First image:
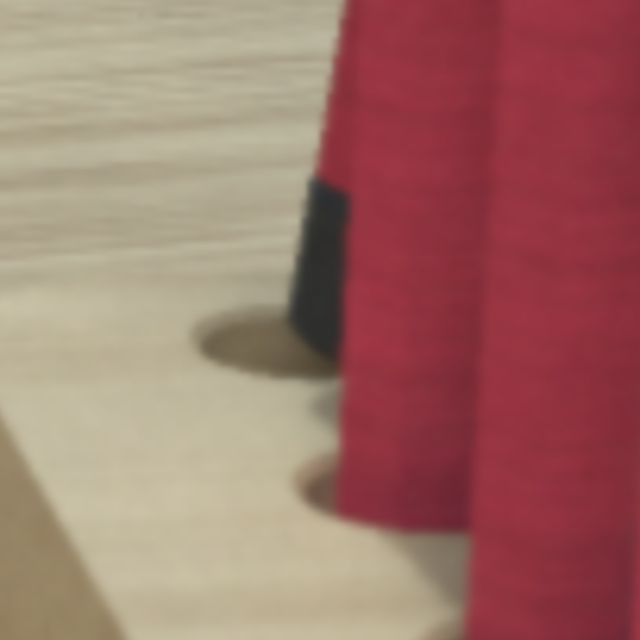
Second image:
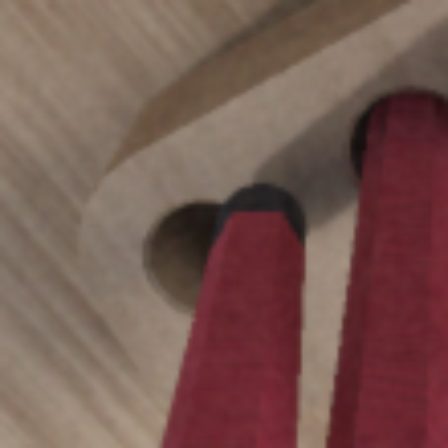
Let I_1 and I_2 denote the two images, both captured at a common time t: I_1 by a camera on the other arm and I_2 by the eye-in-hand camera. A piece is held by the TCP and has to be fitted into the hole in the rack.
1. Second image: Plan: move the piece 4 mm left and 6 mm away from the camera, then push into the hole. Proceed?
Not yet. Tilt the piece's back end 8° away from the camera, pivoting on its leading end. Then make that move, and push it straight in.
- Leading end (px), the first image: (360,342)
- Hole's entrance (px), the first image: (303,341)
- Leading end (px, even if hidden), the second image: (262,224)
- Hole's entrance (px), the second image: (207,259)
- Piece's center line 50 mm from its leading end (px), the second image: (236,396)
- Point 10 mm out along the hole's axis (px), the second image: (194,299)
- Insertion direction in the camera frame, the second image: [0.07, -0.37, 0.93]
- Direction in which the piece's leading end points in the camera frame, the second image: [0.00, -0.25, 0.97]
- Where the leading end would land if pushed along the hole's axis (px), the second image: (264,215)
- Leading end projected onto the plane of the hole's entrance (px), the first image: (358,384)
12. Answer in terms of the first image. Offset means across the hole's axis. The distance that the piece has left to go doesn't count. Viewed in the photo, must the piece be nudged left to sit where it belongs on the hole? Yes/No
Yes
